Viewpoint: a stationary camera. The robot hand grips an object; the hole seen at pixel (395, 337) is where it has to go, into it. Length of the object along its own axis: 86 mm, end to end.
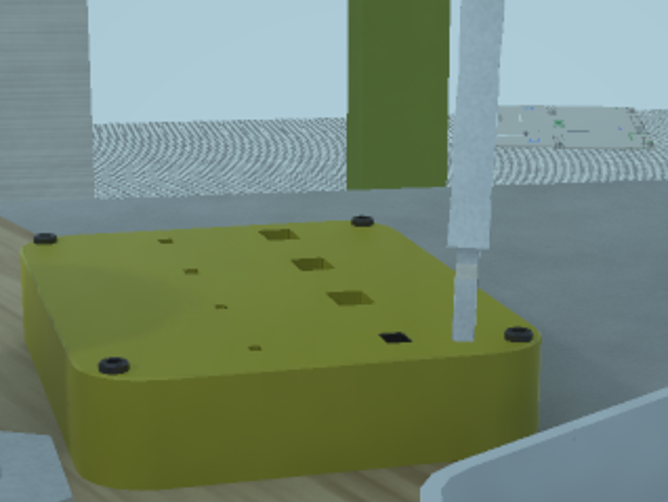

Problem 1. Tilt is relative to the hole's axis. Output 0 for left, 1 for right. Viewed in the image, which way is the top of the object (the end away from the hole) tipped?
1
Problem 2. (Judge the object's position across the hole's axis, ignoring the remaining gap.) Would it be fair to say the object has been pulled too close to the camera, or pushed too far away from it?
pulled
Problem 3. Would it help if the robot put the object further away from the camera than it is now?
Yes
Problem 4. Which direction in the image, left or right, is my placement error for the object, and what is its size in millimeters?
Right, 10.3 mm
